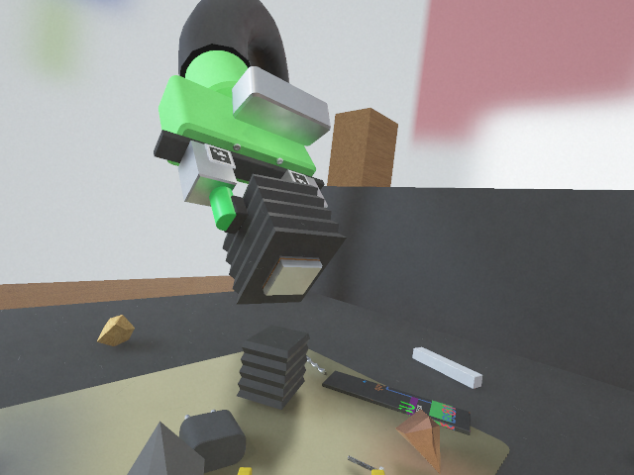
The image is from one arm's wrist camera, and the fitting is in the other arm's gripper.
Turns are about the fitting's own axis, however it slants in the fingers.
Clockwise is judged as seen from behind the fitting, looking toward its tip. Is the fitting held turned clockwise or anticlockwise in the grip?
clockwise

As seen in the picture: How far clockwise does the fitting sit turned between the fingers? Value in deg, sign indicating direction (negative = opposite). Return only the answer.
-6.8
